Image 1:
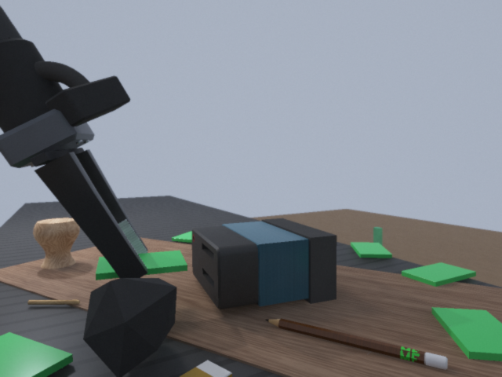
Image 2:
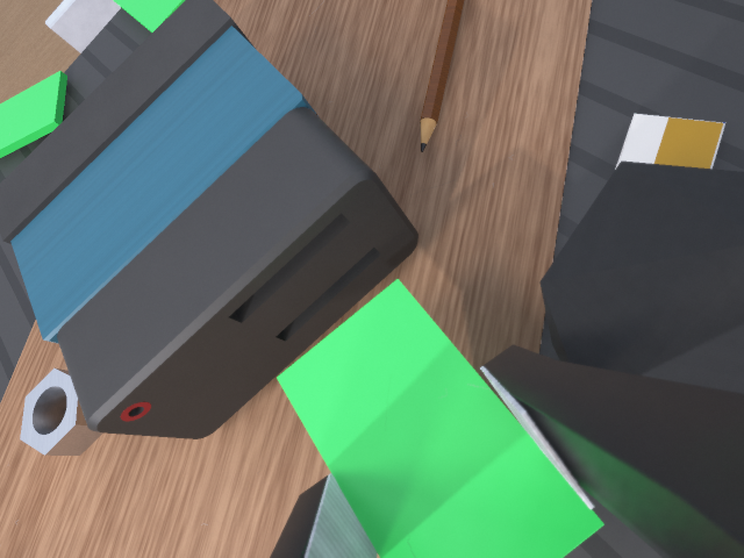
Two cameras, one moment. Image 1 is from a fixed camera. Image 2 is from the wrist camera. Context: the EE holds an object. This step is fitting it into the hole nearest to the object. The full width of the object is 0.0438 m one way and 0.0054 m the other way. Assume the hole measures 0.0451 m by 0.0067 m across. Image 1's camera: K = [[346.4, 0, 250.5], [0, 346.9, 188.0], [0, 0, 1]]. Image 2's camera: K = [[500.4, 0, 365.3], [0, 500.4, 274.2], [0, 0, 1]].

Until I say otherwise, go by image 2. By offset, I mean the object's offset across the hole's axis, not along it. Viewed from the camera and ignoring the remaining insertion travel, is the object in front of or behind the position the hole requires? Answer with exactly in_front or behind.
behind

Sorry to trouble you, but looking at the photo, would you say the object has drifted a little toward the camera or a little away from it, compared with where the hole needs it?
away

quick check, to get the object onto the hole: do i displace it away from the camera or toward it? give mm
toward the camera, 6 mm

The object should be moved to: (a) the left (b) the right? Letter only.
a

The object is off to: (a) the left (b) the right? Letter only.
b

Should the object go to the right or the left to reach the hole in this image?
The left

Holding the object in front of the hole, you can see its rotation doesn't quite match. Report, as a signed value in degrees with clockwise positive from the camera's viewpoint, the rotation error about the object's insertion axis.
+4 degrees

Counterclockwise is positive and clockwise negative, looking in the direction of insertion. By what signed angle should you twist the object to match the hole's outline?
+4°
